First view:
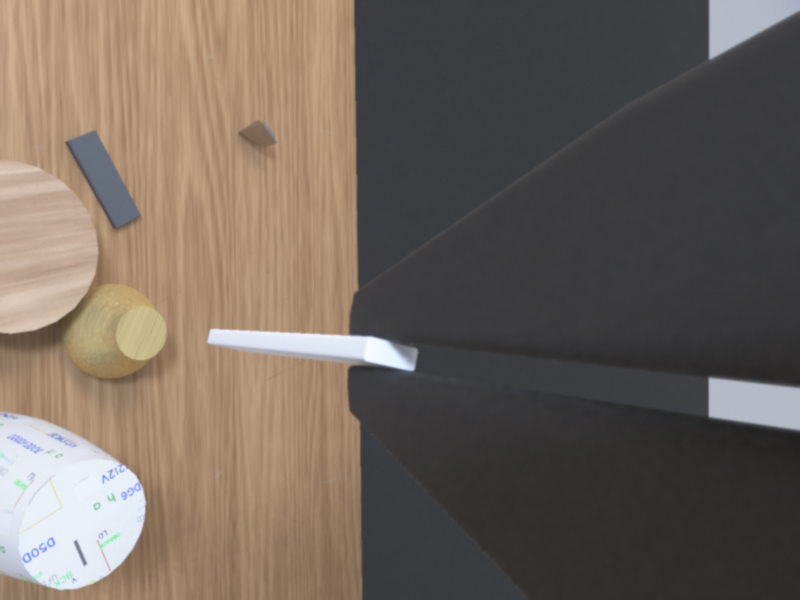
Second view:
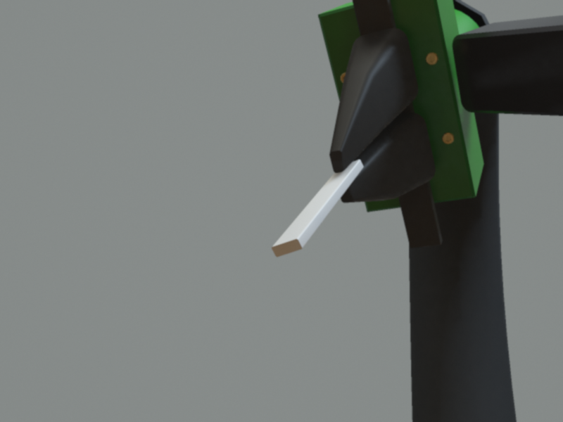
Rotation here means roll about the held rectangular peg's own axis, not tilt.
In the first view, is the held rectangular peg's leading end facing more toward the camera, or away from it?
away
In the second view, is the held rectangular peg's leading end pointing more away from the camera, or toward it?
toward
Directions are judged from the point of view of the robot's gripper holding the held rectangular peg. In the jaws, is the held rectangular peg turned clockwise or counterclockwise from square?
clockwise
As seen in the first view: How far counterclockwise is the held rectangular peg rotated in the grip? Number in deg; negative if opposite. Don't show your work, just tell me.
-12
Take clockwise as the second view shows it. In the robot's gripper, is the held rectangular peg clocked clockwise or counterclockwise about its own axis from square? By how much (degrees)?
12° counterclockwise
